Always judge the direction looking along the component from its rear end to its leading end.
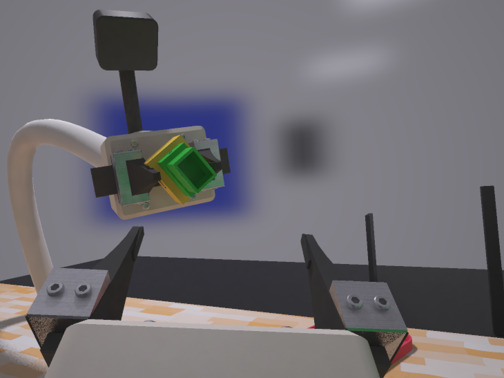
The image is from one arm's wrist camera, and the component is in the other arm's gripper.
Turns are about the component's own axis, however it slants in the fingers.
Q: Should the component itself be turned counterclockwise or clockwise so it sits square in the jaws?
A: counterclockwise
